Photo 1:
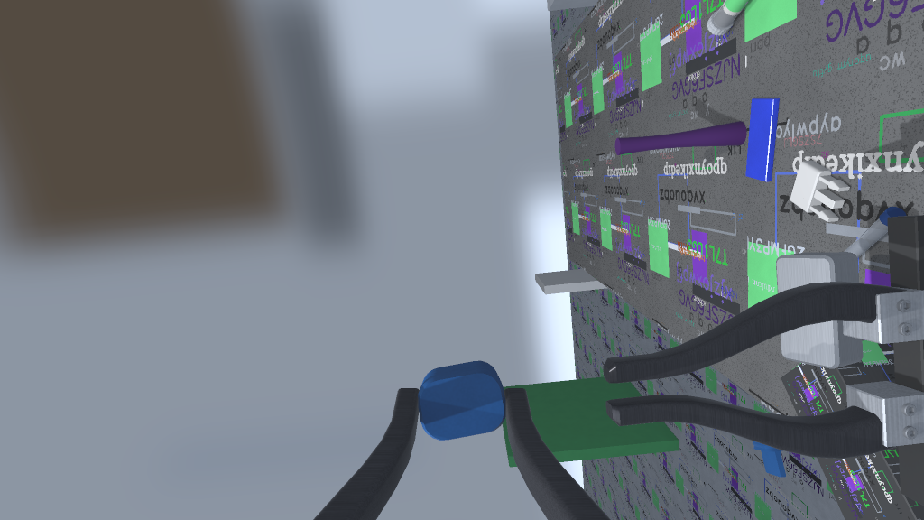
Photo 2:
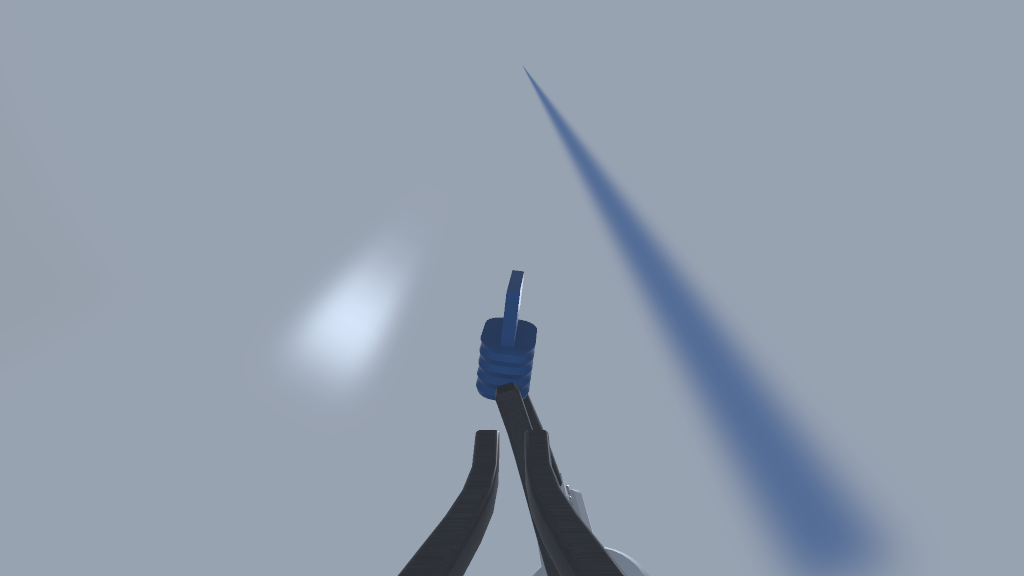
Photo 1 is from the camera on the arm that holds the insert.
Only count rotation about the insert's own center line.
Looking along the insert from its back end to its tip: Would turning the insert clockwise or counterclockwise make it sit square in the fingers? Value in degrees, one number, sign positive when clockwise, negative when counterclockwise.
10
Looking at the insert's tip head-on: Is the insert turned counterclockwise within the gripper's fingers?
No
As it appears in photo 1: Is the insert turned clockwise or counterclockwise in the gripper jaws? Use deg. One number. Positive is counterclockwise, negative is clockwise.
10
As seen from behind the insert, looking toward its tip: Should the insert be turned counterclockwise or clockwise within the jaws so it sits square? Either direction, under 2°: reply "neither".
Clockwise
